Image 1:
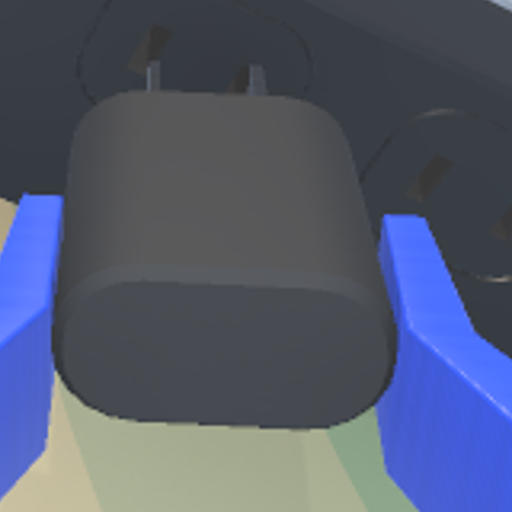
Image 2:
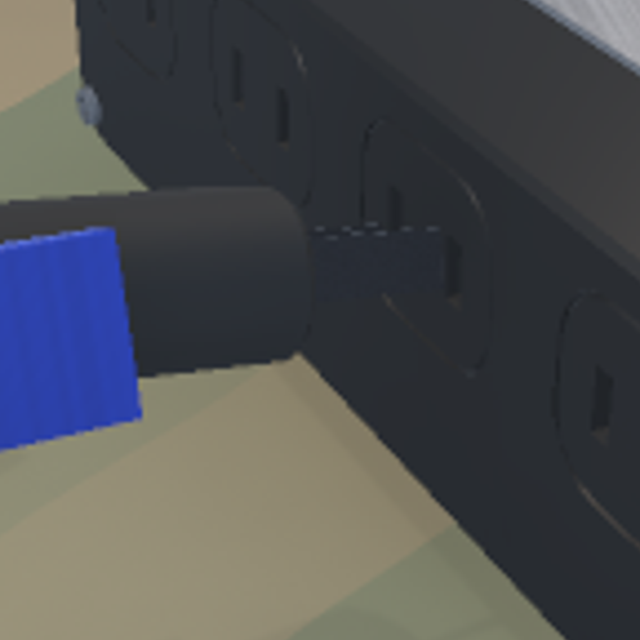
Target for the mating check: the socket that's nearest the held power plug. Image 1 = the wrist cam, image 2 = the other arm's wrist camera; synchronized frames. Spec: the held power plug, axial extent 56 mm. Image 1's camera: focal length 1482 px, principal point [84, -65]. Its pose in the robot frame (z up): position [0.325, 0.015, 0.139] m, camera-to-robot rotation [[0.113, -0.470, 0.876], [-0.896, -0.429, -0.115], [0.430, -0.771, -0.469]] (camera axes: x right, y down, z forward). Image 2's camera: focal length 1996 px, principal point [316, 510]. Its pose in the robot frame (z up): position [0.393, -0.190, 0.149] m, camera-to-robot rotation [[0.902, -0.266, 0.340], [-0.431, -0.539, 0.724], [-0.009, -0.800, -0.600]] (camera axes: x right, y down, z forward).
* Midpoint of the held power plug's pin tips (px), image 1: [203, 84]
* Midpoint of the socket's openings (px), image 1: [194, 70]
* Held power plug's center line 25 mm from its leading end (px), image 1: [211, 184]
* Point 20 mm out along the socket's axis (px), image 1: [188, 167]
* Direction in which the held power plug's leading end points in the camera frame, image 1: [0.04, -0.34, 0.94]
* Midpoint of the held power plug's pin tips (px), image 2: [411, 256]
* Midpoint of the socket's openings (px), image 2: [423, 245]
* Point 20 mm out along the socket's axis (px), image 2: [253, 290]
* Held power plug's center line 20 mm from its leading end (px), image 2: [238, 272]
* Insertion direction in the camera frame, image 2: [0.89, -0.28, 0.35]
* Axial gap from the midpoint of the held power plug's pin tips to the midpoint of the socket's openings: 2 mm
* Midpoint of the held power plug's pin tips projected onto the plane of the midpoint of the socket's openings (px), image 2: [430, 251]
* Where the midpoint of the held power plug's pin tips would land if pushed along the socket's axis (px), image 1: [204, 74]
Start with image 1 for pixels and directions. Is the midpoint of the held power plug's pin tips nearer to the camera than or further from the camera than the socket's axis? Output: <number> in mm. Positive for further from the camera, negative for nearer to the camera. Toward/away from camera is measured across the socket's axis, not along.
1
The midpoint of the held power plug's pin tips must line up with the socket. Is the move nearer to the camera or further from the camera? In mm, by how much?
1 mm nearer
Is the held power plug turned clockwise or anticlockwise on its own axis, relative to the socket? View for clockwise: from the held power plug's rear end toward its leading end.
Anticlockwise
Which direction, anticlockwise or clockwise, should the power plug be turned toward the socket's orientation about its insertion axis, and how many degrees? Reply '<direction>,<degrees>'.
clockwise,24
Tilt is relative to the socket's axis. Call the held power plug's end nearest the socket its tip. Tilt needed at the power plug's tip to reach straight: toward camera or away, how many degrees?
Toward, 9°
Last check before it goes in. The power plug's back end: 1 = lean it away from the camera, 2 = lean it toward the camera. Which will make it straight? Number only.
1
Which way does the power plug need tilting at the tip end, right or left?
Right
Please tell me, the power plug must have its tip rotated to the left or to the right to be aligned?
To the right.
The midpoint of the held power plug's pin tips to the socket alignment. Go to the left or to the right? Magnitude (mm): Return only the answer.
1 mm left
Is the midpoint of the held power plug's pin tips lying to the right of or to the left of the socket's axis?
Right
